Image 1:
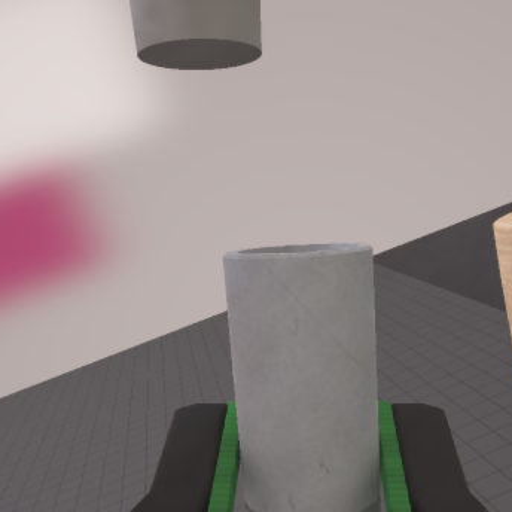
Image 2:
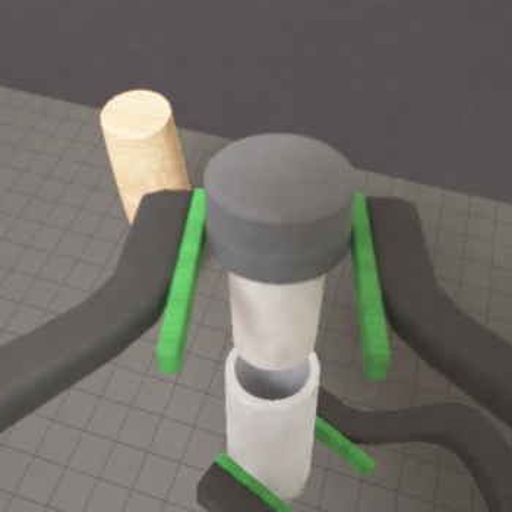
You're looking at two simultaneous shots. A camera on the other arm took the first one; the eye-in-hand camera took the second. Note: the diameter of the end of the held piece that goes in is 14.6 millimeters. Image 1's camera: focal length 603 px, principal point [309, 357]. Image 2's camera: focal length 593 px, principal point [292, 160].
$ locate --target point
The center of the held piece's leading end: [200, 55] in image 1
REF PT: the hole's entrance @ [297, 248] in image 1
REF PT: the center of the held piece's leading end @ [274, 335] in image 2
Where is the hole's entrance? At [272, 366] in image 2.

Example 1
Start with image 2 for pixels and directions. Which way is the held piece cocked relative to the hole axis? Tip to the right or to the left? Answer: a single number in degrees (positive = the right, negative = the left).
0
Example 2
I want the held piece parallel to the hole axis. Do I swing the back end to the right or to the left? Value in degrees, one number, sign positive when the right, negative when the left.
0
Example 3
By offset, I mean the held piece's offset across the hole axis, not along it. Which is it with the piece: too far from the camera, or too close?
Too close to the camera, 10.6 mm.
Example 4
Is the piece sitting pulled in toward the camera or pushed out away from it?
Pulled in toward the camera, 10.6 mm.
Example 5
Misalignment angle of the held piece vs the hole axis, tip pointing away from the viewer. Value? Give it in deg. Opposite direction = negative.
0
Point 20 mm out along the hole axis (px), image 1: [286, 77]
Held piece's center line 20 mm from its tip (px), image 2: [278, 243]
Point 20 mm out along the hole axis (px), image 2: [275, 295]
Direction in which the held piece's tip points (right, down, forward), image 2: [-0.04, 0.83, 0.55]
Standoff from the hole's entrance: 21.6 mm
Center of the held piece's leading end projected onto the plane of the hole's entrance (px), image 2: [271, 414]
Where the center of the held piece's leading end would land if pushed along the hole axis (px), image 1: [219, 255]
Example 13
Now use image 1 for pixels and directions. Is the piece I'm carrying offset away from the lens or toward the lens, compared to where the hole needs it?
It's offset toward the lens.
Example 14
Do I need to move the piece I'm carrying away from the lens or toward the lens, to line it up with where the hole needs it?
I need to move it away from the lens.
